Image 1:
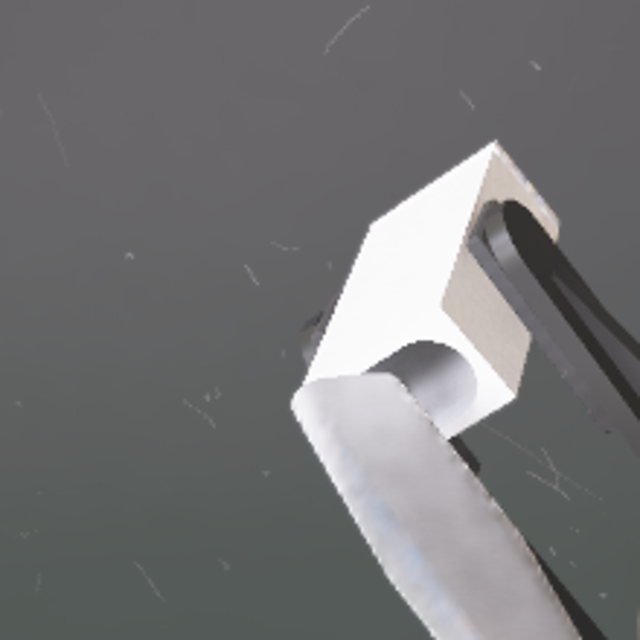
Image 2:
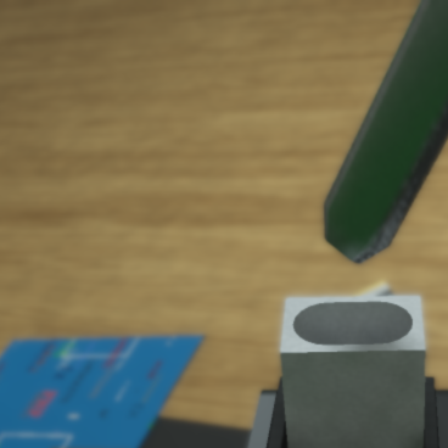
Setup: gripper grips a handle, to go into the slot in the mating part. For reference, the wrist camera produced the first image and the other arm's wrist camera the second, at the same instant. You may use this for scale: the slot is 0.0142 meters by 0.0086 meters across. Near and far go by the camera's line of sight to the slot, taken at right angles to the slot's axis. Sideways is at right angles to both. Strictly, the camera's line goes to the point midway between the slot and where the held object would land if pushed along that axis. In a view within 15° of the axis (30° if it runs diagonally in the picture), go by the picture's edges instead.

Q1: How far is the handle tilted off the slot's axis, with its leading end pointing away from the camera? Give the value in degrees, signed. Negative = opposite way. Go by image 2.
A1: 2

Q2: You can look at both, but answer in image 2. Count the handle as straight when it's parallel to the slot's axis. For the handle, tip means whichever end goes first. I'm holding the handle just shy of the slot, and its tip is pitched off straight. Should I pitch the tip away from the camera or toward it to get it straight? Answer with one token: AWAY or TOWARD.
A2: TOWARD

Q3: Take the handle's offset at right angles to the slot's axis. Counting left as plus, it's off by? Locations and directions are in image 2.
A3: 0.8 mm

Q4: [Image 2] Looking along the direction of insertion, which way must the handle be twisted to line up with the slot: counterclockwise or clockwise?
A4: counterclockwise

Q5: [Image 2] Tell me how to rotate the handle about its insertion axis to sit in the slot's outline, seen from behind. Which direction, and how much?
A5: Counterclockwise, 35 degrees

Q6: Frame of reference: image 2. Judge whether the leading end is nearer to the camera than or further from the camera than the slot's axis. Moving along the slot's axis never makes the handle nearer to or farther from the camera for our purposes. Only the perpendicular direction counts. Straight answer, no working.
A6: further

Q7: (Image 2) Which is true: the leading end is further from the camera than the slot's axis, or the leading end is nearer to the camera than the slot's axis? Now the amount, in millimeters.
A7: further, 6.0 mm

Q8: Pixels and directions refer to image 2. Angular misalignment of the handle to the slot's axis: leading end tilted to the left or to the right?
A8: left

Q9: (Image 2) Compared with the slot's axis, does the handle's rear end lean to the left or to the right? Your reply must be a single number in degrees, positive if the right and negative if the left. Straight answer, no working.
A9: 25

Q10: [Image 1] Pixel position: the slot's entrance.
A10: (406, 397)

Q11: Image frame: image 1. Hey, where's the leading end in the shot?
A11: (342, 389)

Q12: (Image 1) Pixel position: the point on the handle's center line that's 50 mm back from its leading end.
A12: (463, 567)

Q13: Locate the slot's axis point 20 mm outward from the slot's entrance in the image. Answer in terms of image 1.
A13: (366, 512)

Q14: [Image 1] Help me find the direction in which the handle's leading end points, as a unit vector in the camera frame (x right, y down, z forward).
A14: [-0.34, -0.29, 0.90]

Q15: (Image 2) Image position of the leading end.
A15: (343, 248)

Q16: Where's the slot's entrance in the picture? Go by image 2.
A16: (353, 322)

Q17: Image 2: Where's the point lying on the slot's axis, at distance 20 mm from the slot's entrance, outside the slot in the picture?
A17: (348, 170)

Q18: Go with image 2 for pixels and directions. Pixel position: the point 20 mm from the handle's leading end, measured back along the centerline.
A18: (416, 107)

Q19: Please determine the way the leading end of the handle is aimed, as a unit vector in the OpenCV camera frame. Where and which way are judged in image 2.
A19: [-0.42, 0.73, 0.53]

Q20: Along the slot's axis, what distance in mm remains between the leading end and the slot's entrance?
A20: 6.6 mm

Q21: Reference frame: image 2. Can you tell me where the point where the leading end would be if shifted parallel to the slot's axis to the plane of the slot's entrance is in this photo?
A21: (345, 294)

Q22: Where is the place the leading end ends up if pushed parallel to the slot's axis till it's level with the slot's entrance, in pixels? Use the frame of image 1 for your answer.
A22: (355, 354)

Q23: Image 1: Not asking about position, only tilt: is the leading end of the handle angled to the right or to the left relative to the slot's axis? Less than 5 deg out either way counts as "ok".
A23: left

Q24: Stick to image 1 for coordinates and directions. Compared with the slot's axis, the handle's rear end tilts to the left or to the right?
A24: right
